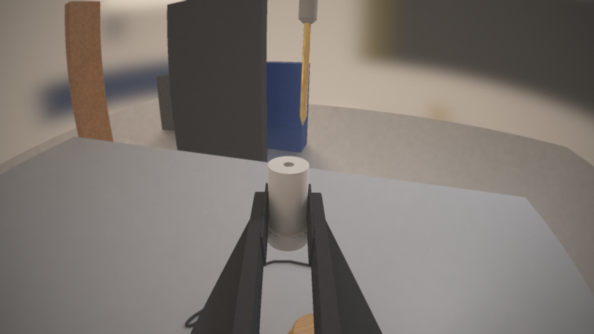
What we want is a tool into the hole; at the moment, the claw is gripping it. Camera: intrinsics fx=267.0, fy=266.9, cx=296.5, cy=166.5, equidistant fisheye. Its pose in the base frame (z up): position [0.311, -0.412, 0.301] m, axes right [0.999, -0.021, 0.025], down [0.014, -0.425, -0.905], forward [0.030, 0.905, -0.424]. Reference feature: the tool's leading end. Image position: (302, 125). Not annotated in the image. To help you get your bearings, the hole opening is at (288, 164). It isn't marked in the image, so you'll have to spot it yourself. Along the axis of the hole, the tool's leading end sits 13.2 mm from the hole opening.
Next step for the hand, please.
Tilt the tool's rear end 6° to the near side, pivoting on its tip. Move the tool 4.8 mm left and 6.6 mm to the near side. Then guide it straight in.
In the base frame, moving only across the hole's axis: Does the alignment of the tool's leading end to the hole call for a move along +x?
No
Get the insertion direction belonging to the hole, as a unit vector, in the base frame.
[0.00, 0.01, -1.00]
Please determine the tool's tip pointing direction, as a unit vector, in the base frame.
[-0.02, -0.10, -1.00]
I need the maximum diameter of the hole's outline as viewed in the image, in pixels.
11
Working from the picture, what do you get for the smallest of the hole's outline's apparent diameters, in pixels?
5
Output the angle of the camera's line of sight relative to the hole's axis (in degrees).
65
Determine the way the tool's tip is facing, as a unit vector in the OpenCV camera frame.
[-0.04, 0.94, 0.34]
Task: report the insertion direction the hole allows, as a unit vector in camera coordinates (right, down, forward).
[-0.03, 0.90, 0.43]
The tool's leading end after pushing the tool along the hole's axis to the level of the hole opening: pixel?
(301, 157)
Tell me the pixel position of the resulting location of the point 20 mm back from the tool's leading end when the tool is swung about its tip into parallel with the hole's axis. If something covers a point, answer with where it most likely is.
(304, 71)
